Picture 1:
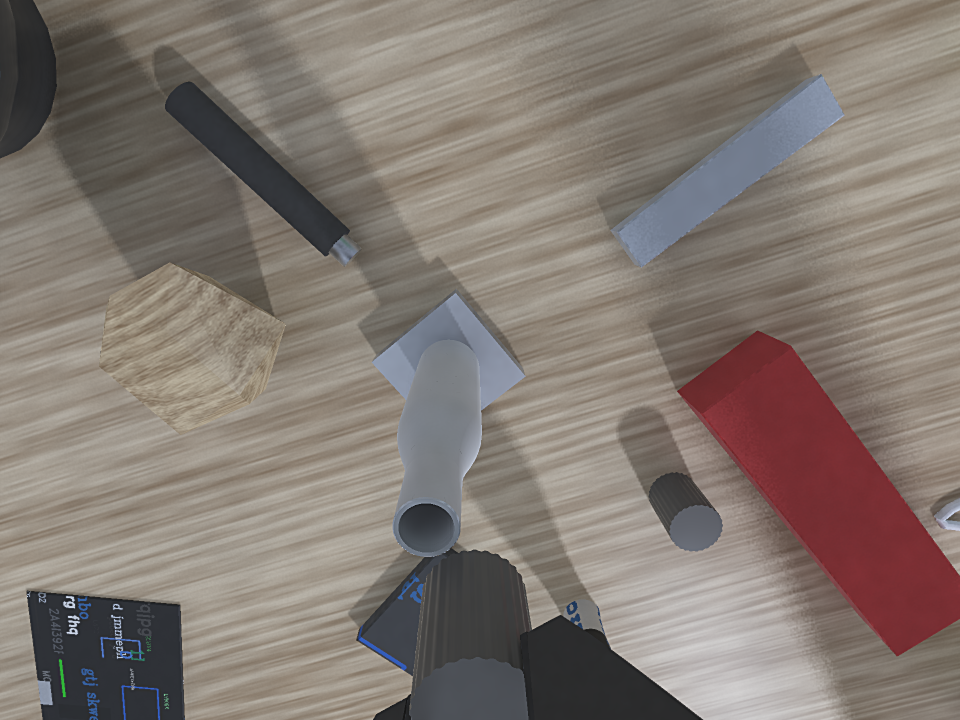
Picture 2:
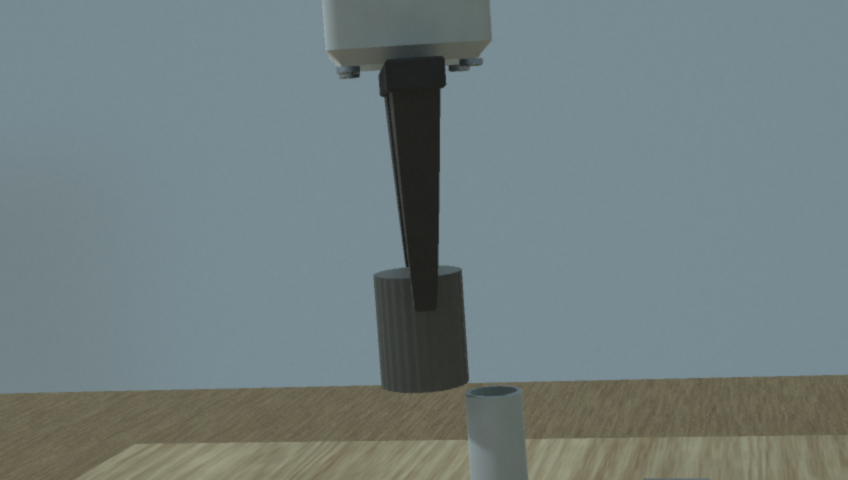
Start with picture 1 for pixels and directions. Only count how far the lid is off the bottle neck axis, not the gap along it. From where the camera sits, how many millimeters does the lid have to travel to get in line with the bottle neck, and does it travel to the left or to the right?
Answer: 9.8 mm, to the left
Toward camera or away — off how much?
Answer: 11.7 mm away from the camera.
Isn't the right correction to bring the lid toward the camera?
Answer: Yes
